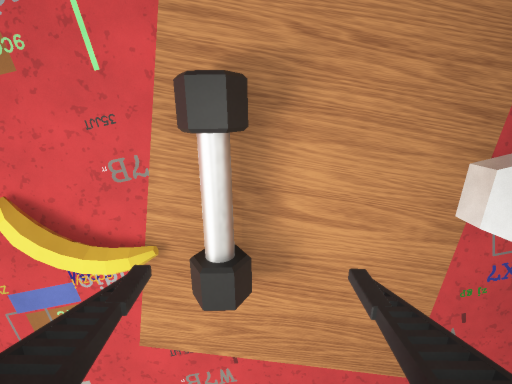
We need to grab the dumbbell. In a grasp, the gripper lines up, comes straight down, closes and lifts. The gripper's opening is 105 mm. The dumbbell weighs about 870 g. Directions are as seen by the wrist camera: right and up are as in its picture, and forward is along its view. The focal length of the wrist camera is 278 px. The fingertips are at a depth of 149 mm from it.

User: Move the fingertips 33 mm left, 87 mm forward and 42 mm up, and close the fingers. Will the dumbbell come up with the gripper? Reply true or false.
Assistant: true

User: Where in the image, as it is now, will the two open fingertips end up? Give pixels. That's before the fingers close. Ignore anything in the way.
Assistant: (151, 191) and (275, 194)

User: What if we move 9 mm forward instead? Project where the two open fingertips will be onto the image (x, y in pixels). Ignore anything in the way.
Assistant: (157, 265) and (342, 269)

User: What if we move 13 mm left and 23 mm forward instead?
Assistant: (144, 260) and (315, 263)

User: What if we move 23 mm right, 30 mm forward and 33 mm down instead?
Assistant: (204, 308) and (367, 311)

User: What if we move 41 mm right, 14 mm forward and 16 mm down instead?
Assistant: (230, 290) and (409, 293)
